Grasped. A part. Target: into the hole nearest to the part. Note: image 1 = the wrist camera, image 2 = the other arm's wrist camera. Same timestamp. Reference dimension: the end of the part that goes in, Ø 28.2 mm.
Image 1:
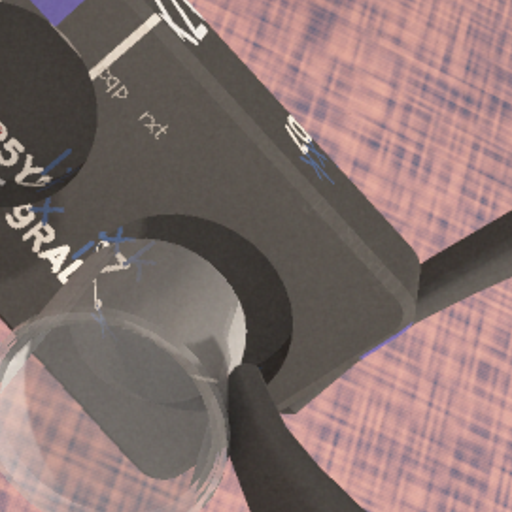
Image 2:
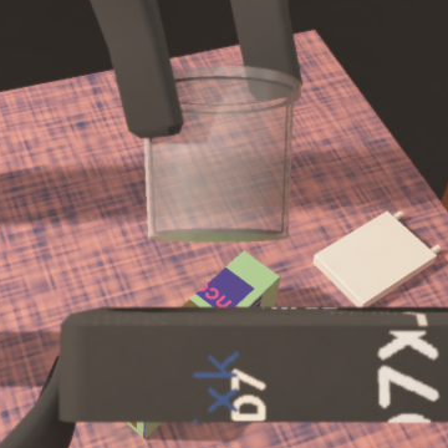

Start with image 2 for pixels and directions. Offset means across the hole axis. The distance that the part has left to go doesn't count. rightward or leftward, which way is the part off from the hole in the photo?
rightward
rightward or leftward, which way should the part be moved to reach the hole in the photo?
leftward
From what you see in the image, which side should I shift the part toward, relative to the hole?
The left
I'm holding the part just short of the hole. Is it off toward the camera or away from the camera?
It's off toward the camera.
